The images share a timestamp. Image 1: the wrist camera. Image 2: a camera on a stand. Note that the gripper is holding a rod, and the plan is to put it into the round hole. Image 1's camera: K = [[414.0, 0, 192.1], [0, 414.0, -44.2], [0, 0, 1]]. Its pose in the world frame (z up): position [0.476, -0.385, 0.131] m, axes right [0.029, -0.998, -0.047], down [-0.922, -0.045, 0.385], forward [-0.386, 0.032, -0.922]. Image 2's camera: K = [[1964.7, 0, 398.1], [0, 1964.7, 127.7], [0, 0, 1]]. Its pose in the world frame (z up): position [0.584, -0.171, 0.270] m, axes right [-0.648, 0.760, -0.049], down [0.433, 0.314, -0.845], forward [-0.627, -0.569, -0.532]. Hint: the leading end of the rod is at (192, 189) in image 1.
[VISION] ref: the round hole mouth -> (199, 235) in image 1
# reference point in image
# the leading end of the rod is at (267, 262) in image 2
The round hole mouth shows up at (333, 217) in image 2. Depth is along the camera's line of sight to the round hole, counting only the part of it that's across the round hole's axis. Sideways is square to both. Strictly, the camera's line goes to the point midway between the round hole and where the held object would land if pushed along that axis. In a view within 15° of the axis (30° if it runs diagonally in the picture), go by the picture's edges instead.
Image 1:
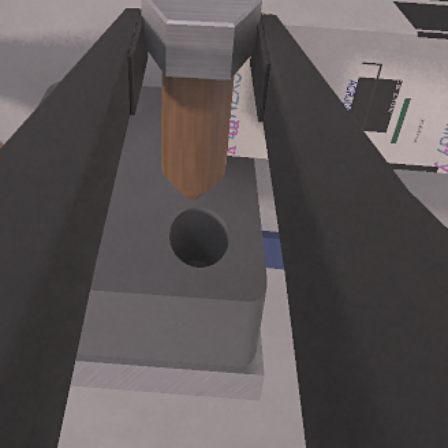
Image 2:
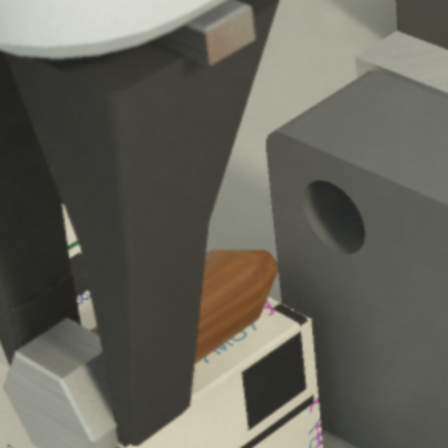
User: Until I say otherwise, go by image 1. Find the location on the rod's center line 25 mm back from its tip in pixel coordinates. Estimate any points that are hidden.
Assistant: (196, 107)

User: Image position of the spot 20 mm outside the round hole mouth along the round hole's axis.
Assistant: (202, 181)

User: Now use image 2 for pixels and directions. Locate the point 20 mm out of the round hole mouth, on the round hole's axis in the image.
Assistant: (260, 267)

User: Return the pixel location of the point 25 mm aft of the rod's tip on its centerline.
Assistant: (167, 330)

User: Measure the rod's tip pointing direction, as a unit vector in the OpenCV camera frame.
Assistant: [0.65, -0.43, 0.62]

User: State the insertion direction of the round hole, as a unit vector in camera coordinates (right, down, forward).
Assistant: [0.65, -0.43, 0.63]

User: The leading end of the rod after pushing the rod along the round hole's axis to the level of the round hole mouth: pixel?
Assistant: (341, 210)

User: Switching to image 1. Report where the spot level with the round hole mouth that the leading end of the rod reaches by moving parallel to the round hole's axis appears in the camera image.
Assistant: (190, 244)

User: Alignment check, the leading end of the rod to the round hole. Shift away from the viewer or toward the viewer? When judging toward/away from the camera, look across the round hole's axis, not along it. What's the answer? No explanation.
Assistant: Away

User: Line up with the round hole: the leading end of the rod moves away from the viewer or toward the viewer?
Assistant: Away
